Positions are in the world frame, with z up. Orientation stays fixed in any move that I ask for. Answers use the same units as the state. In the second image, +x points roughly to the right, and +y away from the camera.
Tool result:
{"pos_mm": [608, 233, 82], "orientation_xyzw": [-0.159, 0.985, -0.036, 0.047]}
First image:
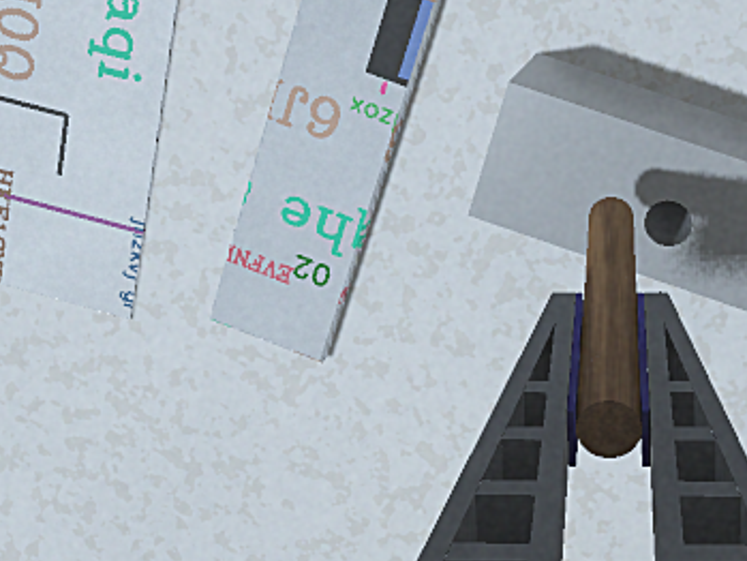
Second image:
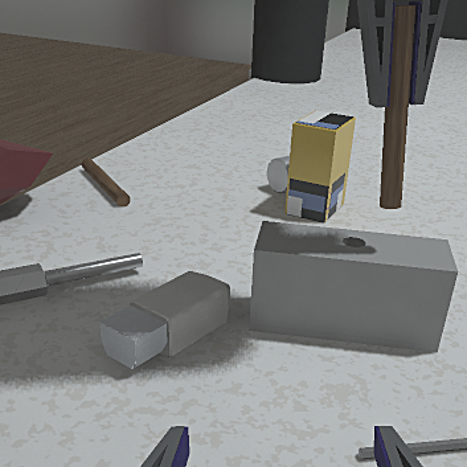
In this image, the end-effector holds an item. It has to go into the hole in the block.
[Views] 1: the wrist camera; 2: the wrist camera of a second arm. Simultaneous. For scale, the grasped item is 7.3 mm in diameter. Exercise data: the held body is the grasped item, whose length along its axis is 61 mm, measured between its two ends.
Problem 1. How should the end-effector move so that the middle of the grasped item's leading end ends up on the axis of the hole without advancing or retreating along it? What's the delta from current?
[-10, 3, 0]
